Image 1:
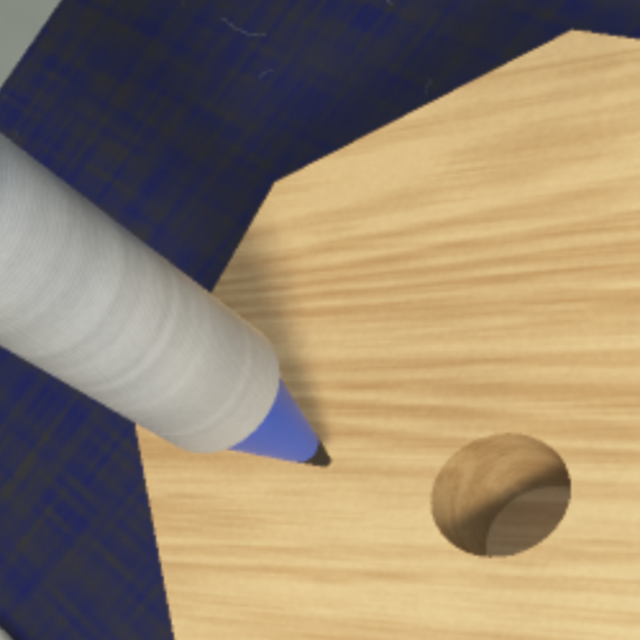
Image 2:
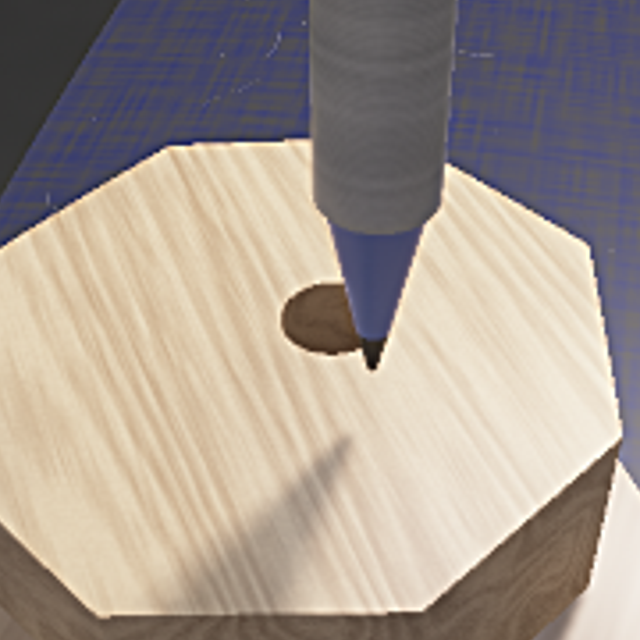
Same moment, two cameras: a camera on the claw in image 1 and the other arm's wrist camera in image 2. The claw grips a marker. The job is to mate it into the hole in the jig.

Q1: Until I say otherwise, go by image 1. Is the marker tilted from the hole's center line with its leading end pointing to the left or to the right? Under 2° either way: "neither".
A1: neither

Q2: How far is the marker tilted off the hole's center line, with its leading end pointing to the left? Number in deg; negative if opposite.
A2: -1

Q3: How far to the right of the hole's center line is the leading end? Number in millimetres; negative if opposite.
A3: -17

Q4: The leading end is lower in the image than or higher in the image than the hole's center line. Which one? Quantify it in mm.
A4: higher, 7 mm

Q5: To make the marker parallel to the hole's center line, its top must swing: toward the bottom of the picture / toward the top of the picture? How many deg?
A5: up, 1°

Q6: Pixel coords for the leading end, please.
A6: (325, 461)

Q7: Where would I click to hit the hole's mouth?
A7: (498, 494)

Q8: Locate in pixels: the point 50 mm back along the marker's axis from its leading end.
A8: (114, 321)

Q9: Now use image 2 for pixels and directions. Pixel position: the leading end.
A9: (372, 366)

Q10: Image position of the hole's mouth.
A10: (333, 317)

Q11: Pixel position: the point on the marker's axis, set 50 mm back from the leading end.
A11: (381, 43)

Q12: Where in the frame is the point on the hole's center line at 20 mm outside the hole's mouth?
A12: (328, 211)

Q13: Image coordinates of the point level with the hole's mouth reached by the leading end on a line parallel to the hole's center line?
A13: (372, 405)

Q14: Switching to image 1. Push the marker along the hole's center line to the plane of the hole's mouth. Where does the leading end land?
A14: (348, 479)

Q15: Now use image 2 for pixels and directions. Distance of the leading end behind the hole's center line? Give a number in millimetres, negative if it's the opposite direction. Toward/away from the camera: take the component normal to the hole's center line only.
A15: -18

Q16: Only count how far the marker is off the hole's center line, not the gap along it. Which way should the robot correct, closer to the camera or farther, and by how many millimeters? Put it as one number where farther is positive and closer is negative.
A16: +18 mm
